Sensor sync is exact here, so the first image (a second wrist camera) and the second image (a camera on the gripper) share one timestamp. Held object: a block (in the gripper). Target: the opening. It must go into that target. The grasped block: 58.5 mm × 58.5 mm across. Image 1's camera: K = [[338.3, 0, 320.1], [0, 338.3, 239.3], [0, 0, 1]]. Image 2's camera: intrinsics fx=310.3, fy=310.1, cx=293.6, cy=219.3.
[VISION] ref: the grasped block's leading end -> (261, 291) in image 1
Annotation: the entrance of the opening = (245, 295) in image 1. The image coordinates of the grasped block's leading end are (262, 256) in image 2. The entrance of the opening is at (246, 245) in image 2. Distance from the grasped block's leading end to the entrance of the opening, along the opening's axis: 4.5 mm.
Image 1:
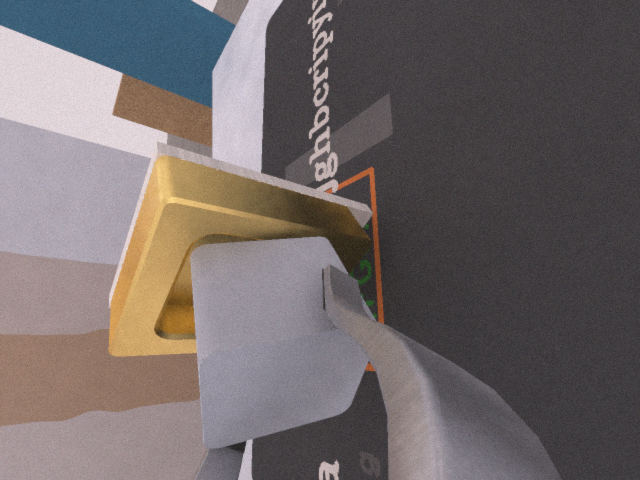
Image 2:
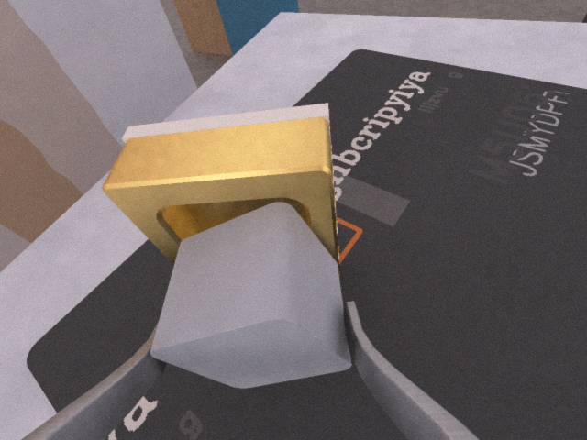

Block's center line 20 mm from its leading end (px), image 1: (271, 325)
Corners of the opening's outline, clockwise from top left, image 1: (199, 233), (333, 255), (275, 335), (154, 337)
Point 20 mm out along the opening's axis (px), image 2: (240, 283)
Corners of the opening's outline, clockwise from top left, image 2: (152, 210), (302, 199), (317, 272), (208, 277)
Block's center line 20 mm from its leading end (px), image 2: (261, 293)
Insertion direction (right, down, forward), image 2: [0.03, -0.81, 0.59]
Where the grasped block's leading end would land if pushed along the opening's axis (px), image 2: (263, 248)
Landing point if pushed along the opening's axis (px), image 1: (259, 284)
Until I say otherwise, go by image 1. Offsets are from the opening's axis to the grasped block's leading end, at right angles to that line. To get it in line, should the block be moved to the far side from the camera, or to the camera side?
To the far side from the camera, 5 mm.
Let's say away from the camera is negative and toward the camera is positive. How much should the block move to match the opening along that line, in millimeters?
-5 mm
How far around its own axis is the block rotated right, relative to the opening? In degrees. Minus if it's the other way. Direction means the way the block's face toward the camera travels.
-20
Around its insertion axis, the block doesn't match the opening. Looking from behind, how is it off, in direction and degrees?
Counter-clockwise by 20°
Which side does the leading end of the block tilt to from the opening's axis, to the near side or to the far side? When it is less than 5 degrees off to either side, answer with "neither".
Far side
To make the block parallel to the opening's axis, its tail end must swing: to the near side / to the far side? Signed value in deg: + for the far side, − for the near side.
6
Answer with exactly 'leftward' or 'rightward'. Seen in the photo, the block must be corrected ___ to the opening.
leftward
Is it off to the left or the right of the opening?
right
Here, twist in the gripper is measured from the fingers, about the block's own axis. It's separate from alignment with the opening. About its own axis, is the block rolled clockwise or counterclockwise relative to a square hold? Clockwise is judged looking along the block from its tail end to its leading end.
Counterclockwise
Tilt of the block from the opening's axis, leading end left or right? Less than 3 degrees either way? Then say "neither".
neither
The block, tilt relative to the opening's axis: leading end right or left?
Right
